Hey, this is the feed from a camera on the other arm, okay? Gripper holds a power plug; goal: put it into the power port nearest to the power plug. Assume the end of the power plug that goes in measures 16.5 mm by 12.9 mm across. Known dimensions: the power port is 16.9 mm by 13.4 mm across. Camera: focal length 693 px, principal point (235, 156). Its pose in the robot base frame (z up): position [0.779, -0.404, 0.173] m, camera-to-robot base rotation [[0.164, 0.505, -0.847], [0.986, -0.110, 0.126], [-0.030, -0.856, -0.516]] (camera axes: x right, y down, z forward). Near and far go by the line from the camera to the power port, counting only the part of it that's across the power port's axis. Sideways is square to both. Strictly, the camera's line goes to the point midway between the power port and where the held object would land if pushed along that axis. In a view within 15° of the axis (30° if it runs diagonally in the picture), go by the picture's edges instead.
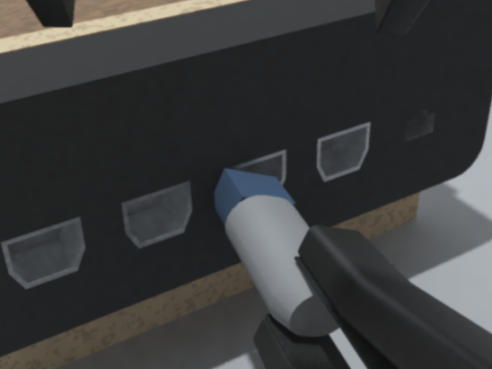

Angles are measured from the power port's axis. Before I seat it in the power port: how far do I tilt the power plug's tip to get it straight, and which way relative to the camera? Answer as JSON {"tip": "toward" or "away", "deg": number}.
{"tip": "toward", "deg": 4}

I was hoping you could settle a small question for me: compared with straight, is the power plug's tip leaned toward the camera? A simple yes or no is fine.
No
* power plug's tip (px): (241, 191)
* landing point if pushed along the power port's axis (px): (238, 189)

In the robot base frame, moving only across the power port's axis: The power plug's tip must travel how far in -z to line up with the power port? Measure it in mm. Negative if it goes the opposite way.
-0.1

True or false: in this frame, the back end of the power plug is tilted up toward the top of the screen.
False

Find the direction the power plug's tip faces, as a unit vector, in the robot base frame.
[-0.98, -0.19, 0.04]

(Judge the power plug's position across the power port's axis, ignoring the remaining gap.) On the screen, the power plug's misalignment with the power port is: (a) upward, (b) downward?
(b) downward

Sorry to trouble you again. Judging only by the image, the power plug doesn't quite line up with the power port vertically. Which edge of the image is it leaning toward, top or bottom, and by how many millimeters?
Bottom, 4.7 mm

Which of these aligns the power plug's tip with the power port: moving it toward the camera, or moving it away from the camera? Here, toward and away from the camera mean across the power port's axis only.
away

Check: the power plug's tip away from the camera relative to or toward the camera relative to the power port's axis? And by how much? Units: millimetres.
toward, 3.5 mm

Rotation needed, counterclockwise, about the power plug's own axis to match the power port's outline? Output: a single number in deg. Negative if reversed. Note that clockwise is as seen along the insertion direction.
24

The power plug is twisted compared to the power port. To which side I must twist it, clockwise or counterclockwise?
Counterclockwise

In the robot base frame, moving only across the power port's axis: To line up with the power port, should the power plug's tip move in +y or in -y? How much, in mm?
+y, 5.5 mm
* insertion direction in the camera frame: [-0.50, -0.44, 0.75]
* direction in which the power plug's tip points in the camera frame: [-0.35, -0.51, 0.78]
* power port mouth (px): (256, 182)

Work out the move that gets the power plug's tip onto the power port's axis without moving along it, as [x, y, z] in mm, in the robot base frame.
[-2.0, 5.5, 0.1]
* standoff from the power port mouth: 1.5 mm
